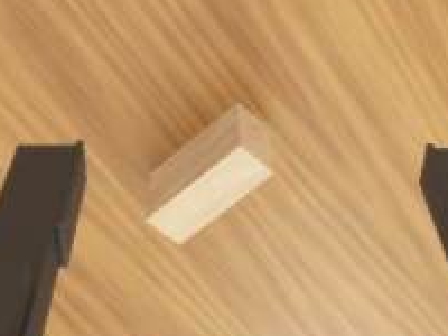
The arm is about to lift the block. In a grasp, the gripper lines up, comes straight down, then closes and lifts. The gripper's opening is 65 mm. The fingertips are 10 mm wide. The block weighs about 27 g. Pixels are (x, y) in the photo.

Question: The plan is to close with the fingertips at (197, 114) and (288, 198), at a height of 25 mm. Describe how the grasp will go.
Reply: It's held firmly, and lifts cleanly.
